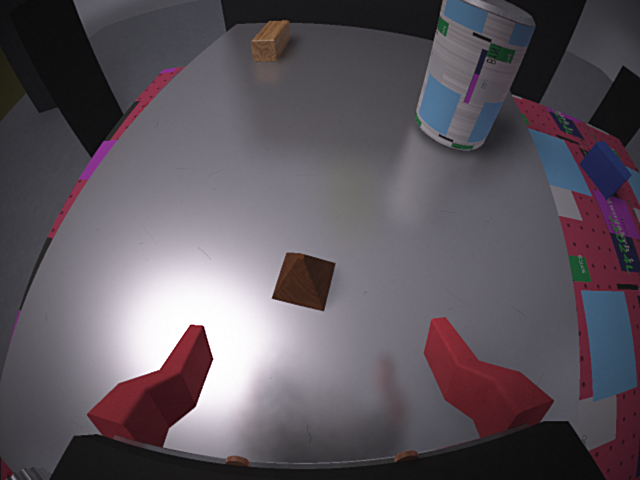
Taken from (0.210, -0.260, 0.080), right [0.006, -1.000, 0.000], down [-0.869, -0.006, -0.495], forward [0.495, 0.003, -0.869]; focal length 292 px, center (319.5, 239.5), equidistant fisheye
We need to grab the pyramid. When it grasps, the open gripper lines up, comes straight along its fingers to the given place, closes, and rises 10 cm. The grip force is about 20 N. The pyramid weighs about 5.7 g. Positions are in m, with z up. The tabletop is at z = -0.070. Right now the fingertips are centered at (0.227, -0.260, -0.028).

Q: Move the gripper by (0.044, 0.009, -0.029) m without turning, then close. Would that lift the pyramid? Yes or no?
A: Yes

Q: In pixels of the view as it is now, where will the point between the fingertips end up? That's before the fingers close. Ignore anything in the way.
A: (300, 268)

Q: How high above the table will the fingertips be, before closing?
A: 0.014 m
